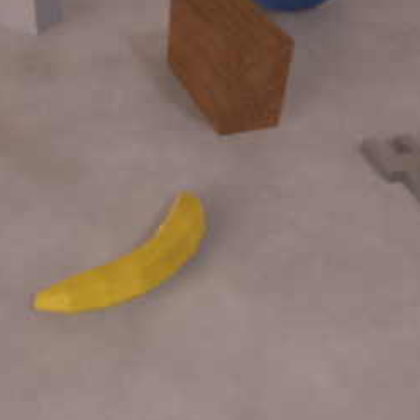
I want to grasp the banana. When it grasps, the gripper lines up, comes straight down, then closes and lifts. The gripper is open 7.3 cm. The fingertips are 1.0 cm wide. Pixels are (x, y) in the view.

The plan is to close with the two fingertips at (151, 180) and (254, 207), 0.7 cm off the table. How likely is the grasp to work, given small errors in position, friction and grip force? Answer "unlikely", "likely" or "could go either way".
unlikely
